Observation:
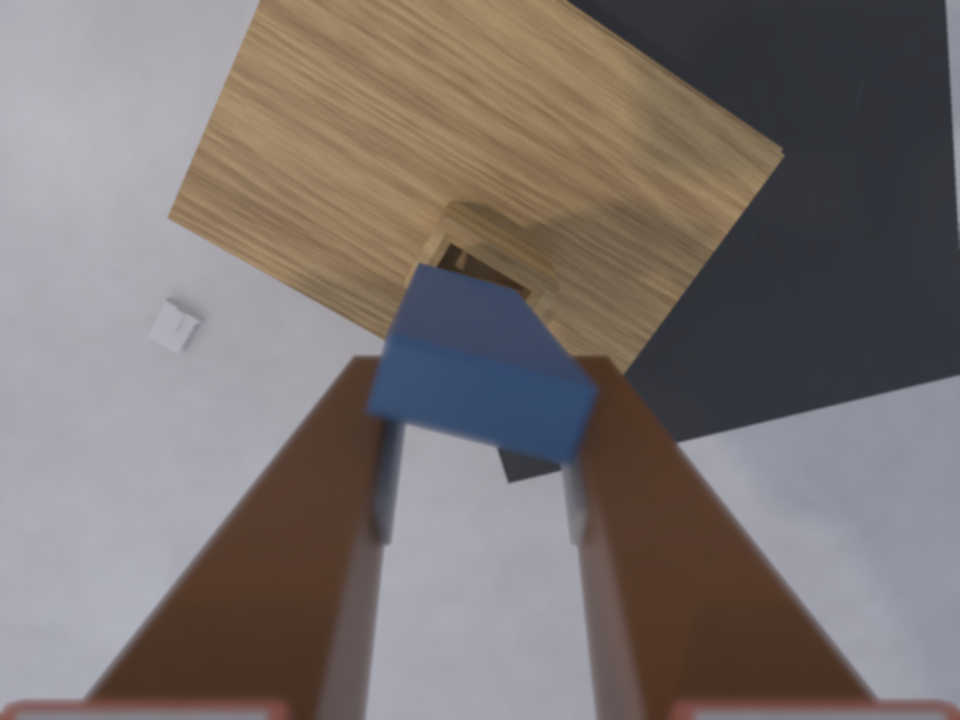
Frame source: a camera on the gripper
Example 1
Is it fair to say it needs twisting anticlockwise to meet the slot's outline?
No

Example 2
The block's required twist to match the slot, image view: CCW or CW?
CW

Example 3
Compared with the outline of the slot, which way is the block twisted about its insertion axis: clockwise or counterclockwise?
It's twisted counterclockwise.

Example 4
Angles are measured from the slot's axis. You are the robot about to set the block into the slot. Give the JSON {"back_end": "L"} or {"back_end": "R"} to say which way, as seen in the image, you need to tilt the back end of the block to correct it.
{"back_end": "L"}

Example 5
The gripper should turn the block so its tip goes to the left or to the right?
So the tip goes to the right.

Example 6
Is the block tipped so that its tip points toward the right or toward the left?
Its tip points toward the left.

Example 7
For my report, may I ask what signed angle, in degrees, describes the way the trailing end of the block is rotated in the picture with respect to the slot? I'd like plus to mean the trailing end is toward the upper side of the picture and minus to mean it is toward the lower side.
+8.1°

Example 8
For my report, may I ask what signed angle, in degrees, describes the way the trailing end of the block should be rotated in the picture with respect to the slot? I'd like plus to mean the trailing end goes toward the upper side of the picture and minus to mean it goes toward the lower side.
-8.1°

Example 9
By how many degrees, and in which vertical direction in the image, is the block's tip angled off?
8.1° down

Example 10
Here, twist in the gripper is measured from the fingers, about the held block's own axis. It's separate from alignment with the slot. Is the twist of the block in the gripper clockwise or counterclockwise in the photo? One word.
clockwise

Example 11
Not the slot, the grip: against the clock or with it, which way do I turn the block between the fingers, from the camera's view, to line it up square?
against

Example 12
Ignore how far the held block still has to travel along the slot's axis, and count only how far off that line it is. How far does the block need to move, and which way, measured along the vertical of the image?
1.2 mm toward the bottom

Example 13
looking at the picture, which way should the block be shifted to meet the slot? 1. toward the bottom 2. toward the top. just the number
1

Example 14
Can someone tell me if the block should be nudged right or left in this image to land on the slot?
It should be nudged right.

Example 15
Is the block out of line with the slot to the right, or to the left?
left

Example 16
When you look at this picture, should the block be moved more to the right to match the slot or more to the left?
right
